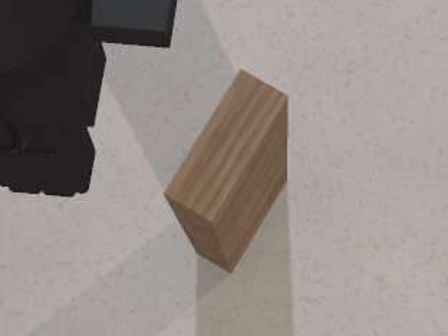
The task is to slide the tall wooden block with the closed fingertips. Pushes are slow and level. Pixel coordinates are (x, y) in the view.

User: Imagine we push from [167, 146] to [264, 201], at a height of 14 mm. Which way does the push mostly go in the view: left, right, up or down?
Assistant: right

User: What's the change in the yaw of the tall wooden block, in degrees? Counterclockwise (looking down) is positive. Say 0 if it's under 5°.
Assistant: -65
